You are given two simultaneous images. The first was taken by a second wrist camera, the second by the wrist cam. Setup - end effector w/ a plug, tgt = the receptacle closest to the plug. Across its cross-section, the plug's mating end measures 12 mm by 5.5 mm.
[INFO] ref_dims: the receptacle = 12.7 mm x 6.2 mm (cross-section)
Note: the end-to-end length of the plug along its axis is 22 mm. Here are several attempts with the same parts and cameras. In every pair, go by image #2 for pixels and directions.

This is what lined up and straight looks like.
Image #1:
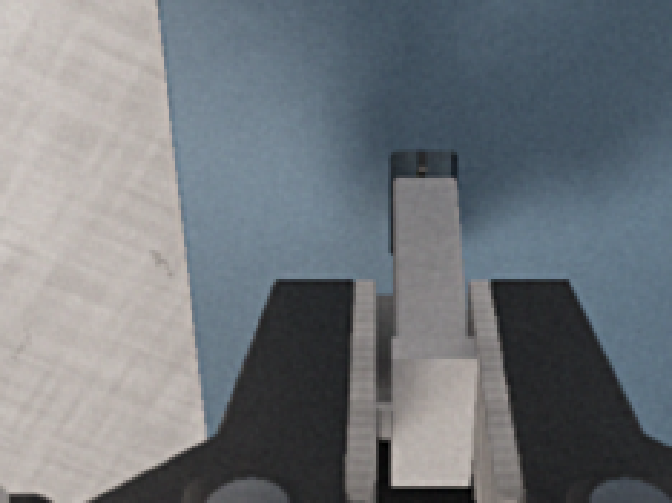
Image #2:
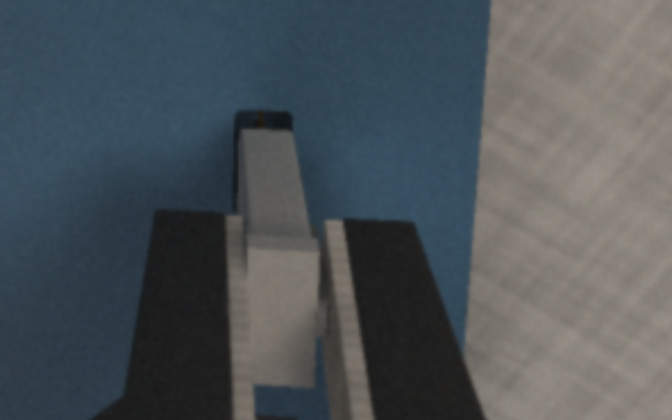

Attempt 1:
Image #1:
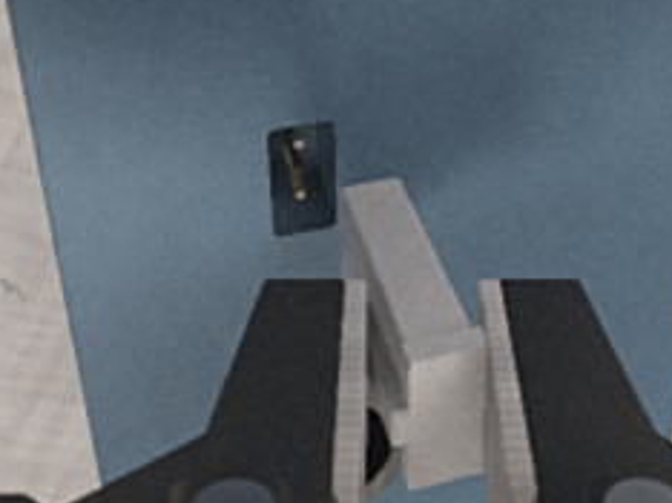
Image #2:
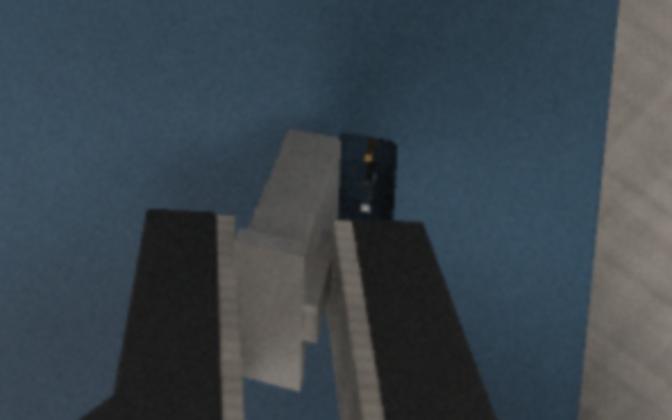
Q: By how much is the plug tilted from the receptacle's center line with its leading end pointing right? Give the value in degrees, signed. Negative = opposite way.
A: 0

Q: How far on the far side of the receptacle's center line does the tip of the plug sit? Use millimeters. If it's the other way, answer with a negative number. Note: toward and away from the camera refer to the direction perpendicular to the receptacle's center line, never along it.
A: -2

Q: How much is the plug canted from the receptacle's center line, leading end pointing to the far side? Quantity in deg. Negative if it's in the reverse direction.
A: -2

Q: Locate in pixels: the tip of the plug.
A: (312, 183)

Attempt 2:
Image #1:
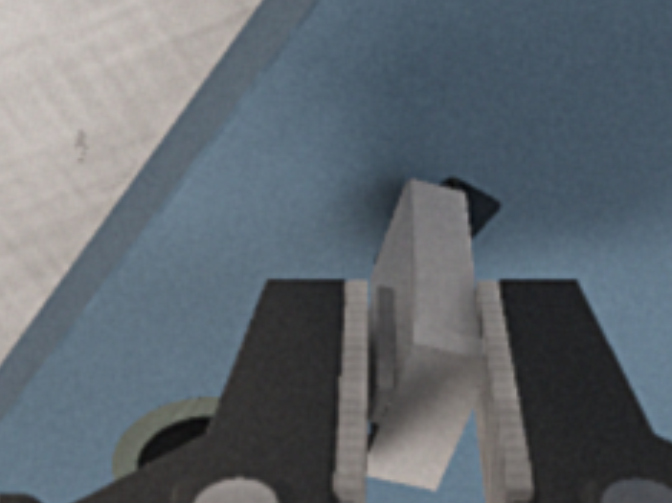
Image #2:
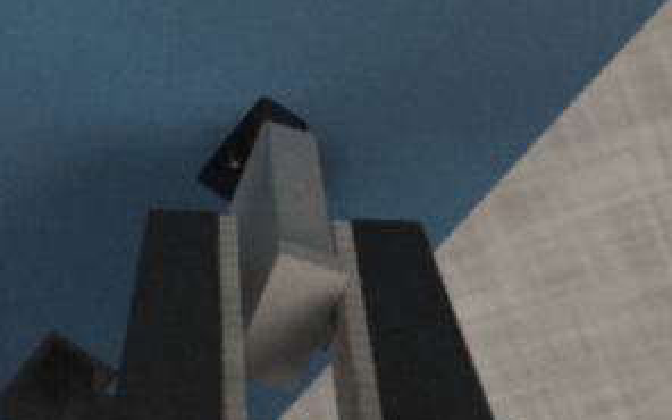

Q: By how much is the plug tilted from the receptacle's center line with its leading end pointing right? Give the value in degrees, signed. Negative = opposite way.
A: 1

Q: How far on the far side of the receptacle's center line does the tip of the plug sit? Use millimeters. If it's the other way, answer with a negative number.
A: 1

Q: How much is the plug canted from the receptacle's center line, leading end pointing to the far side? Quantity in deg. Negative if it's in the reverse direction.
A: -3

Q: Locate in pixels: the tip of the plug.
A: (270, 172)

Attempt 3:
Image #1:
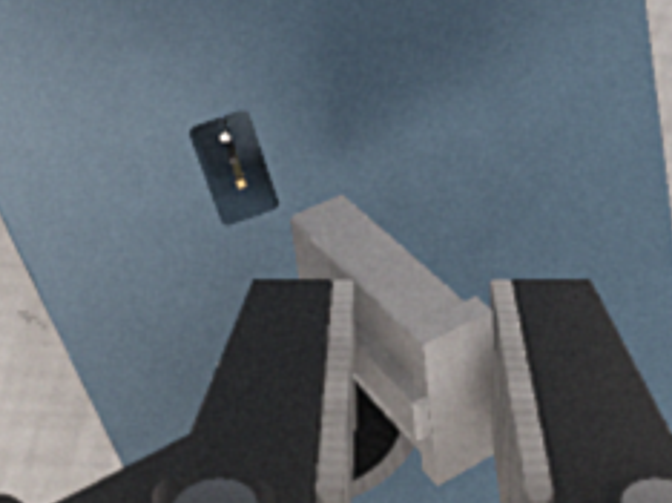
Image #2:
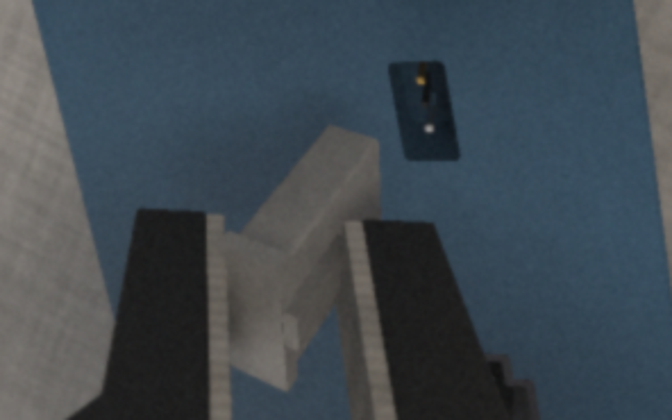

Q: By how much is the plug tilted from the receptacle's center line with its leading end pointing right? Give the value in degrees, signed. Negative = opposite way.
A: 17

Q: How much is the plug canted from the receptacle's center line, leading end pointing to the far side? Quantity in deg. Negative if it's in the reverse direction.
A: -6

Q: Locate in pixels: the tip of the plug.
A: (355, 179)
